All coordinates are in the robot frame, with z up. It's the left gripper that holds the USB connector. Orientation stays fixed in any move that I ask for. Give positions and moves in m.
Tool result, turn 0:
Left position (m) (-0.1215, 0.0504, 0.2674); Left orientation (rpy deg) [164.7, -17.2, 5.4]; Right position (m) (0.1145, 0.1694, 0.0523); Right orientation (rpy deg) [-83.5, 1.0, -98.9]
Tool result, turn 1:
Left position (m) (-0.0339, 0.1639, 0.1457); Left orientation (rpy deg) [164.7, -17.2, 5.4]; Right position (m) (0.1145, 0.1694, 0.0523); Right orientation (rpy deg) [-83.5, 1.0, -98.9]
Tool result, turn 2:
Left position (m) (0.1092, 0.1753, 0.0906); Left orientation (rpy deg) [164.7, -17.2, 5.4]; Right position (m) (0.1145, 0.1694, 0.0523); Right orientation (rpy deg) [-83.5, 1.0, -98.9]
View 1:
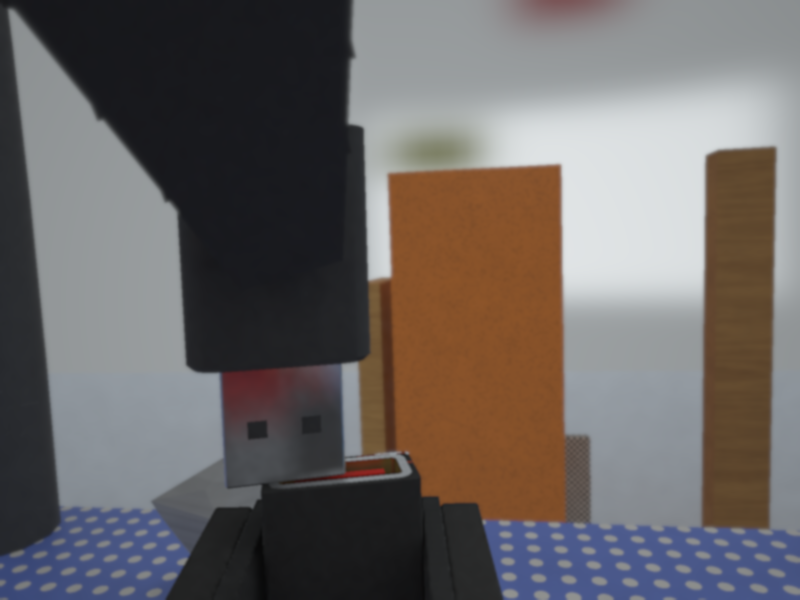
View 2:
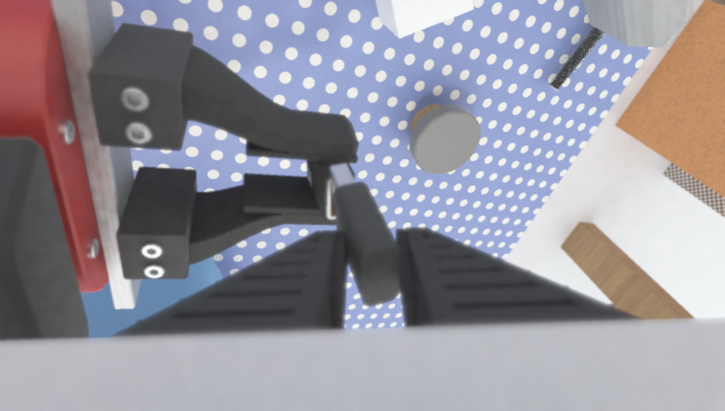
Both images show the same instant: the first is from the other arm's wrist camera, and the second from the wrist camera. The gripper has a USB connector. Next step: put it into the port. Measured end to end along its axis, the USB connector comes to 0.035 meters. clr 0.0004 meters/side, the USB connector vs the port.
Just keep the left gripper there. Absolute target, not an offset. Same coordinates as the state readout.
(0.1092, 0.1753, 0.0906)
